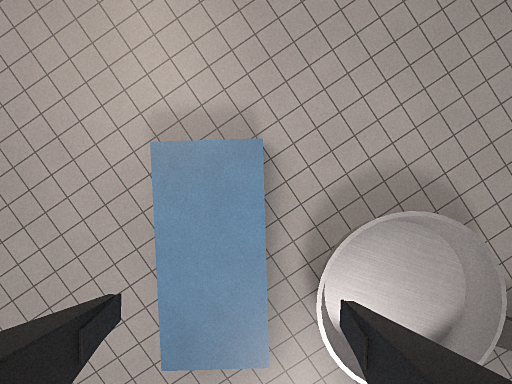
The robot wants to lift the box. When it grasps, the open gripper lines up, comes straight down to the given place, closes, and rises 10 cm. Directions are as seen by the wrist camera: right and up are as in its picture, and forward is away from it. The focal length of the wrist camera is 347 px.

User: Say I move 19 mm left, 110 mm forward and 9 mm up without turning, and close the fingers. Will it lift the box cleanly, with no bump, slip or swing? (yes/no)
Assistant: yes

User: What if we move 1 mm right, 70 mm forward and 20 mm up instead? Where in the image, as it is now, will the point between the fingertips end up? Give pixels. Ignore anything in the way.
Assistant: (239, 243)
